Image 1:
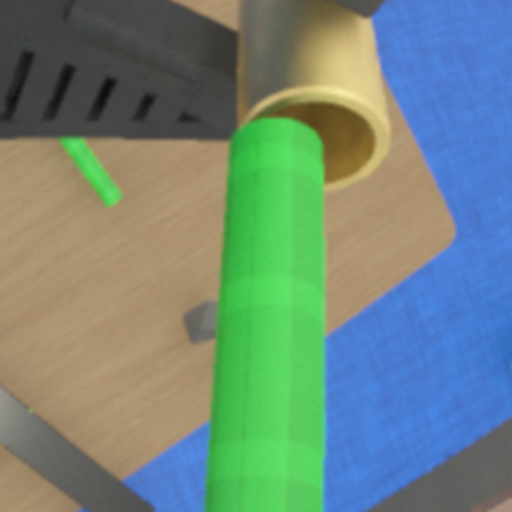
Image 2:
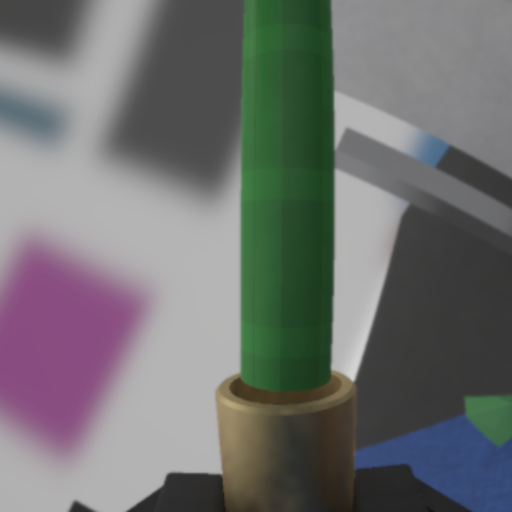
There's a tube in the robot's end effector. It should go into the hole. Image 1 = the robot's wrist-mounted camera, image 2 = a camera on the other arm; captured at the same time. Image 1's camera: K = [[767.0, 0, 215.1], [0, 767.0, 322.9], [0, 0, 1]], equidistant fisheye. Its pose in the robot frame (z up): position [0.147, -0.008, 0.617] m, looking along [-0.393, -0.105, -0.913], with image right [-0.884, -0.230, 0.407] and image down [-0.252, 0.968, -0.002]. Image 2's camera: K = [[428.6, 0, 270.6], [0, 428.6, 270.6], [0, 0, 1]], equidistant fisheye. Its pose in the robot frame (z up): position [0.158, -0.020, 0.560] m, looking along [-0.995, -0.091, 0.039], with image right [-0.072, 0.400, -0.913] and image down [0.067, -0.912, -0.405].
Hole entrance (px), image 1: (314, 145)
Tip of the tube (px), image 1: (275, 149)
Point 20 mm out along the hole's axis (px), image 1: (325, 329)
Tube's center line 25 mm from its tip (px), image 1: (267, 406)
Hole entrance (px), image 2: (285, 384)
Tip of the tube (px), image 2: (285, 375)
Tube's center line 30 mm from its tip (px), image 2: (288, 59)
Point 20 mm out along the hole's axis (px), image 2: (277, 190)
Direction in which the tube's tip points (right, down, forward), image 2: [-0.01, 1.00, 0.08]
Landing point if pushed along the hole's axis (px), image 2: (286, 398)
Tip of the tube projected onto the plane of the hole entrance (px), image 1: (275, 131)

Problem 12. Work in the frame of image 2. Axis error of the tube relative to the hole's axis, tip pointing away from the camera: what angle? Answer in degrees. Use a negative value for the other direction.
+1

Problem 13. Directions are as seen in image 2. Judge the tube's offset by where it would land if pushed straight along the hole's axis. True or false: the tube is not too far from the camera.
True

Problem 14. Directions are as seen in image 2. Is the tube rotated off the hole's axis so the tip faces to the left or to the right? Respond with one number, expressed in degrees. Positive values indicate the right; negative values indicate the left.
-3

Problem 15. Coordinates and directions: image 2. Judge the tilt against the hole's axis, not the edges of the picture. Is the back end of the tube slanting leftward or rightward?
It slants rightward.

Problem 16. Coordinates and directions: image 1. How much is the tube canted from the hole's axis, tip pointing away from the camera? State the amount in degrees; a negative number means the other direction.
-2

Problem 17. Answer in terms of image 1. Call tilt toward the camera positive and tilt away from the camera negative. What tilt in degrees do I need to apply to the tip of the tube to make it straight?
-2°
